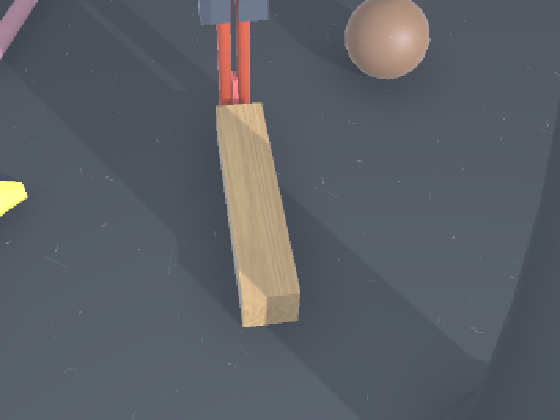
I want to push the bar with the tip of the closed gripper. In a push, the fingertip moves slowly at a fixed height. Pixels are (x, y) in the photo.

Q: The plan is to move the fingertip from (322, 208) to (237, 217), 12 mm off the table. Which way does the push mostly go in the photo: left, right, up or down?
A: left

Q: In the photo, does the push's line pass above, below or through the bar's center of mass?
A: Below it

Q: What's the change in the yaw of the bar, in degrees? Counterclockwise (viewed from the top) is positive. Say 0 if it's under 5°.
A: -26
